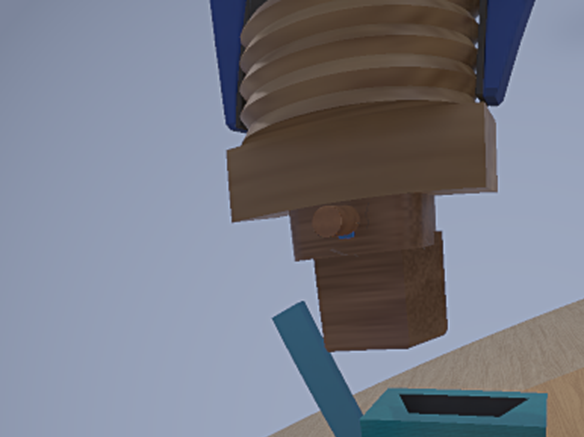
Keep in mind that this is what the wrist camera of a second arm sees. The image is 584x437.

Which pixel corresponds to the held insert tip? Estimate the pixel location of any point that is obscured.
[375, 343]
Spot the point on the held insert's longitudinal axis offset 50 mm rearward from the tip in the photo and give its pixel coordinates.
[358, 131]
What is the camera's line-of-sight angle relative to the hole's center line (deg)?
69°
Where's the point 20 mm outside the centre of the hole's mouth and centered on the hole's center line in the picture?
[456, 321]
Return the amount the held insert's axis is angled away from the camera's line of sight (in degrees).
76°
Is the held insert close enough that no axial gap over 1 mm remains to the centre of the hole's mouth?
No
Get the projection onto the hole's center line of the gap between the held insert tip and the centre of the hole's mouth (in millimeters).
15 mm
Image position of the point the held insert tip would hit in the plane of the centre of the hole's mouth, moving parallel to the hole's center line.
[380, 400]
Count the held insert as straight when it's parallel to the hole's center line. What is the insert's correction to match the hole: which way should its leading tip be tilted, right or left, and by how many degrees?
Left, 2 degrees
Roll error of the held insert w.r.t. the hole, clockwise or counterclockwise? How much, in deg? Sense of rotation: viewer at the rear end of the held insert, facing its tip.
0°
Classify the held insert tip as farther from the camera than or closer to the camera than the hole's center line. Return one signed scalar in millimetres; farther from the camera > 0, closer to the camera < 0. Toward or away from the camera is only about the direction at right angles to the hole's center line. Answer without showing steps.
6
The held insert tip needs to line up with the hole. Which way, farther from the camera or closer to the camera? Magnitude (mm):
Closer, 6 mm
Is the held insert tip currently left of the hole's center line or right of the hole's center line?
Left
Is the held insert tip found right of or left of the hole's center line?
Left
